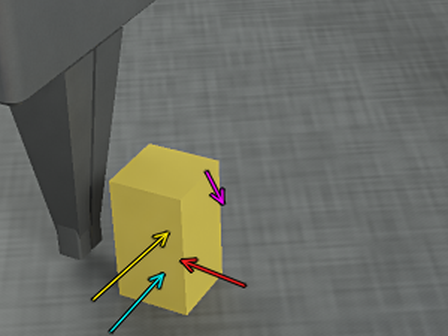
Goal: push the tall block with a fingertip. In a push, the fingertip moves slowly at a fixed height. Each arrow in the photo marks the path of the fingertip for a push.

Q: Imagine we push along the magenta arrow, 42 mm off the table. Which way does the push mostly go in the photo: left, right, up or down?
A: down

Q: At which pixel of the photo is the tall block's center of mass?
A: (167, 229)

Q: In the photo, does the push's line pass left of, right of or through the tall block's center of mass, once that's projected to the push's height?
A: Right of it

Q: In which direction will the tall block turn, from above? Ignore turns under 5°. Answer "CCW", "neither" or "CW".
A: CW
